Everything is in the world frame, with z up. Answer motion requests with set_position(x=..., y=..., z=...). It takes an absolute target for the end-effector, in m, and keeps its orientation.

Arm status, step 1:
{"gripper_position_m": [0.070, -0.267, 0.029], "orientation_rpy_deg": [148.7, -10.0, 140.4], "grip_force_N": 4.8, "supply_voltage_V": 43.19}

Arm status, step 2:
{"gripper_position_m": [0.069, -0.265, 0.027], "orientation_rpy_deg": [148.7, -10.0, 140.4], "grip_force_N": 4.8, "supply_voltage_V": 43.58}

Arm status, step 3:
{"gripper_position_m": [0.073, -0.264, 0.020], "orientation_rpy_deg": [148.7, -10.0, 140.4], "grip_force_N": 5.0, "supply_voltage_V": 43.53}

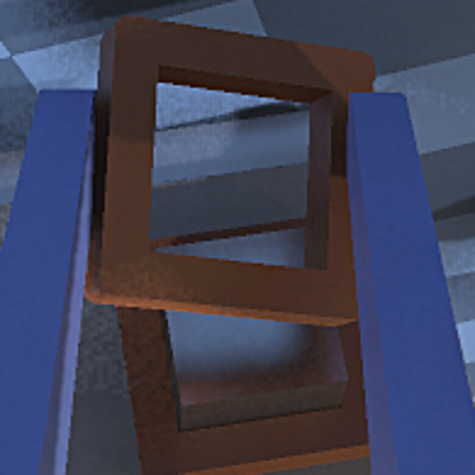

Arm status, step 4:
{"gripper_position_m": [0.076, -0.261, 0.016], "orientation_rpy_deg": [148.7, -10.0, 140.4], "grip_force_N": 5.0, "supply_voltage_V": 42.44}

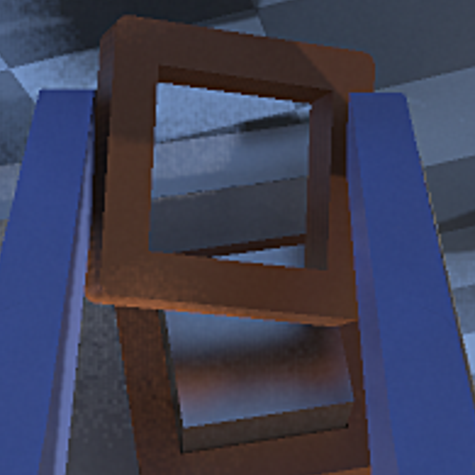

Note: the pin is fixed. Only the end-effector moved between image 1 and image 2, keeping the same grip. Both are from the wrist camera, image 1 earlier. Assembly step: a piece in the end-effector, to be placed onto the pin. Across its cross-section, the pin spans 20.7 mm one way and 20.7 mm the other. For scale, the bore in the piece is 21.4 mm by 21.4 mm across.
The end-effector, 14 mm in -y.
set_position(x=0.076, y=-0.275, z=0.016)
